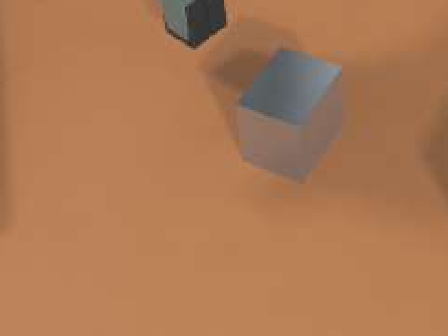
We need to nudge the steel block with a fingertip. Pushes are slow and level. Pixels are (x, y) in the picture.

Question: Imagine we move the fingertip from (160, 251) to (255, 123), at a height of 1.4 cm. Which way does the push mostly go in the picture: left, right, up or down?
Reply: up

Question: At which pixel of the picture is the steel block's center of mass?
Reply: (291, 114)

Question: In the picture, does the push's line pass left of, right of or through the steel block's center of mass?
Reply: Left of it

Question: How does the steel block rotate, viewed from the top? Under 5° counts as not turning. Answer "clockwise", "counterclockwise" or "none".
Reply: clockwise
